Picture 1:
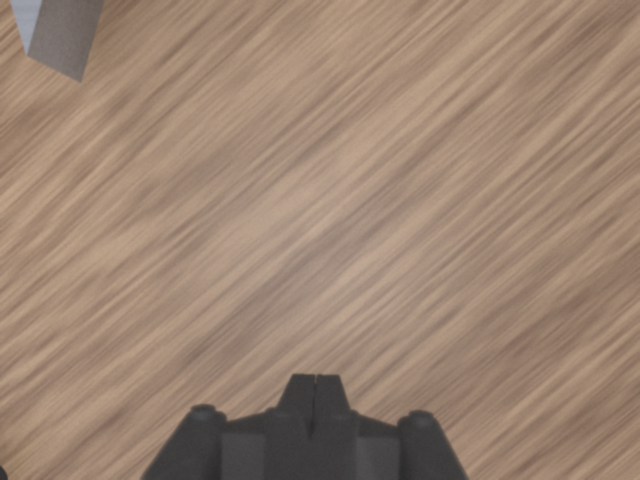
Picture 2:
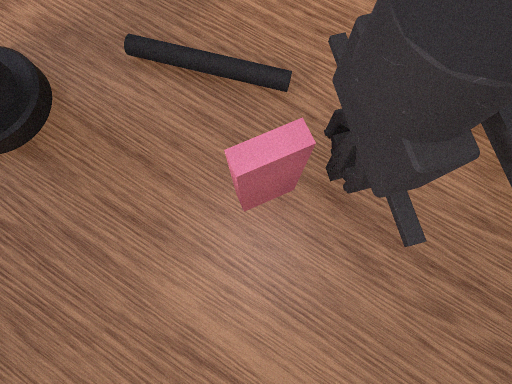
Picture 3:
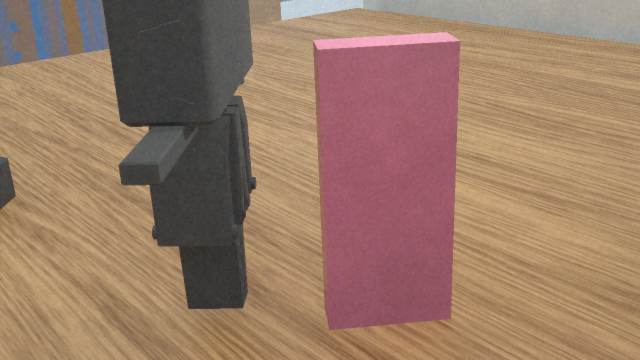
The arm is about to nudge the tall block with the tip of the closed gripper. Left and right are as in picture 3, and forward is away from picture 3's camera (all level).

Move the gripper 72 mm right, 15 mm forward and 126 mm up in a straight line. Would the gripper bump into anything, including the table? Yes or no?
Yes
